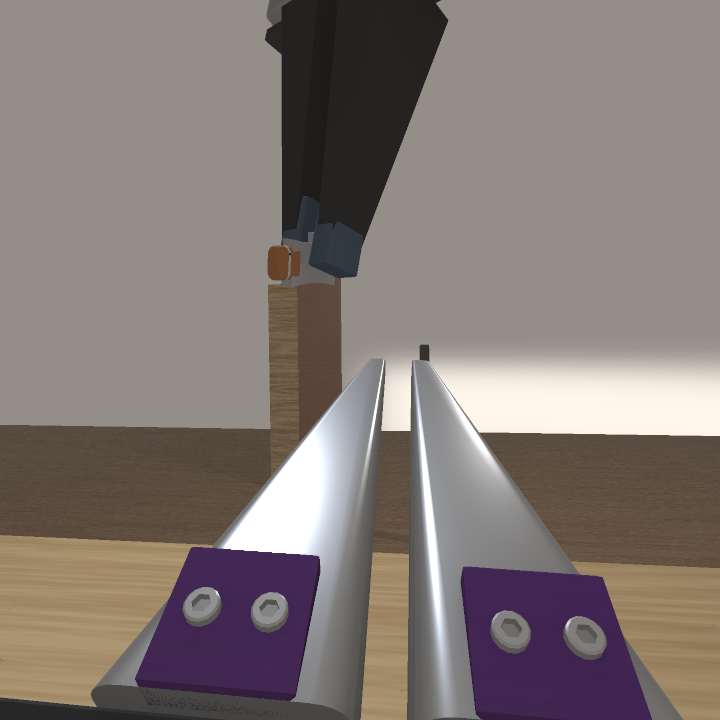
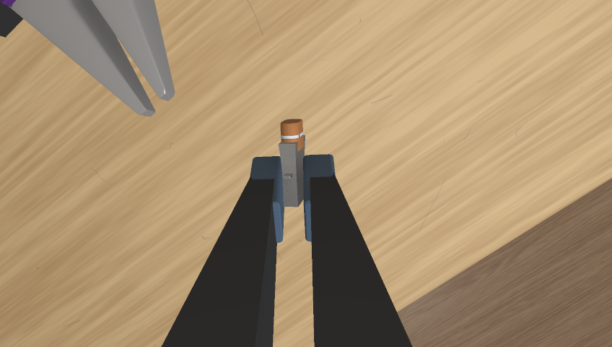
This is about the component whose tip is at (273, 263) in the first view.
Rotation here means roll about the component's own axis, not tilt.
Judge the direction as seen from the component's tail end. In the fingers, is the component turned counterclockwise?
Yes
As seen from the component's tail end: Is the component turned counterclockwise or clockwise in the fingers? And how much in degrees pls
11.0° counterclockwise
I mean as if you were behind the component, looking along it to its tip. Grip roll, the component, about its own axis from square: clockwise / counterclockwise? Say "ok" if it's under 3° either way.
Counterclockwise
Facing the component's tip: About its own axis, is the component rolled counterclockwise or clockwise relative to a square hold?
Clockwise
